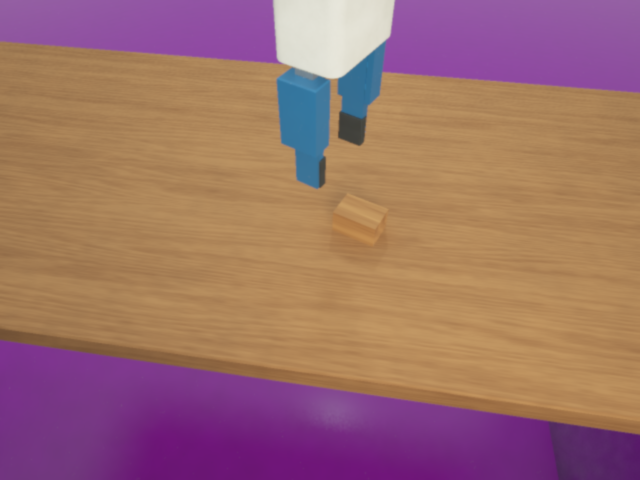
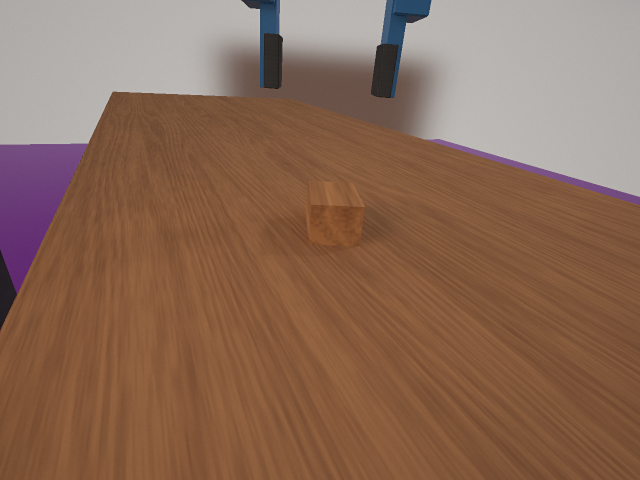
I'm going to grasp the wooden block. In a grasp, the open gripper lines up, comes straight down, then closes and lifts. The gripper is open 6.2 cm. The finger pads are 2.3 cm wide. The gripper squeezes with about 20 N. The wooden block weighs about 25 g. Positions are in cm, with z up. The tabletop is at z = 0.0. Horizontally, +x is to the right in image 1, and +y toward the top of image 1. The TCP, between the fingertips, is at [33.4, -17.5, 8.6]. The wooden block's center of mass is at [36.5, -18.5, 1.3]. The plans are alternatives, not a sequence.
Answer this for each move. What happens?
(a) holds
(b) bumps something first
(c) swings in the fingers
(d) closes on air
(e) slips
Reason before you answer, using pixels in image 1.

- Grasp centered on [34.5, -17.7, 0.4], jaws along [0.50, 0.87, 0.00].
Open fingertips: [325, 239] and [352, 202]
Their height above the table: 0.4 cm
Way in: clear.
The fingers overlap it by 2.3 cm from their tips.
Width at the pads: 3.2 cm
Once gripped, the pads press on it head-on.
Weight: about 25 g
Center of mass: [359, 219], 2.0 cm horizontally from the middle of where it's gripped
The pads can hold that.
Answer: a

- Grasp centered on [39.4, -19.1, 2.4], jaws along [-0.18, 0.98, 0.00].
Open fingertips: [380, 195] and [397, 238]
Their height above the table: 2.4 cm
Way in: clear.
The fingers overlap it by 0.2 cm from their tips.
They meet a corner or a slope.
That's too steep for friction to hold.
Answer: e

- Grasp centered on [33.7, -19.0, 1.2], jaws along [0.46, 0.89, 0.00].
Open fingertips: [319, 244] and [345, 206]
Their height above the table: 1.2 cm
Way in: a finger hits the wooden block at [355, 199].
Answer: b

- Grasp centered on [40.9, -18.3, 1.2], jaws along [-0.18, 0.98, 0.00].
Open fingertips: [392, 198] and [410, 240]
Their height above the table: 1.2 cm
Way in: clear.
Between the pads: nothing. They close 0.3 cm to the side of it.
Answer: d

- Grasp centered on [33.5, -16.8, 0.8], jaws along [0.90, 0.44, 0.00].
Open fingertips: [305, 220] and [355, 202]
Their height above the table: 0.8 cm
Way in: clear.
The fingers overlap it by 1.8 cm from their tips.
They meet a corner or a slope.
That's too steep for friction to hold.
Answer: e

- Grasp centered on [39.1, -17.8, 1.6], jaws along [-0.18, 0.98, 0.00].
Open fingertips: [376, 193] and [392, 234]
Their height above the table: 1.6 cm
Way in: clear.
The fingers overlap it by 1.1 cm from their tips.
They meet a corner or a slope.
That's too steep for friction to hold.
Answer: e
